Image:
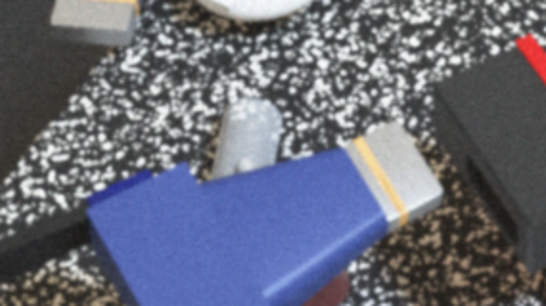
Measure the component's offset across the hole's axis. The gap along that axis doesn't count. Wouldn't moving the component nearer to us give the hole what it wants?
No
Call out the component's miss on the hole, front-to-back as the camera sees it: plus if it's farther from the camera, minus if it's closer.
-4 mm
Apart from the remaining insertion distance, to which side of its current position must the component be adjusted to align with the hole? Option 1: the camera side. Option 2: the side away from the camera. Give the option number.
2
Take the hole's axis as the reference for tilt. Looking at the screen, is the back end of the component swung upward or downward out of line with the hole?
downward
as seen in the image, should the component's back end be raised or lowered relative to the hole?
it should be raised.
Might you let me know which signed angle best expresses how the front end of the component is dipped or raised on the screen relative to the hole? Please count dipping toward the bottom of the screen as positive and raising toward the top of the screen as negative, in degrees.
-2°
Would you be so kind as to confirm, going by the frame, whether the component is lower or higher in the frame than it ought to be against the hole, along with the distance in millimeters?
Higher, 18 mm
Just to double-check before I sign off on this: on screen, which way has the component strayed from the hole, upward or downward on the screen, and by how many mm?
Upward, 18 mm
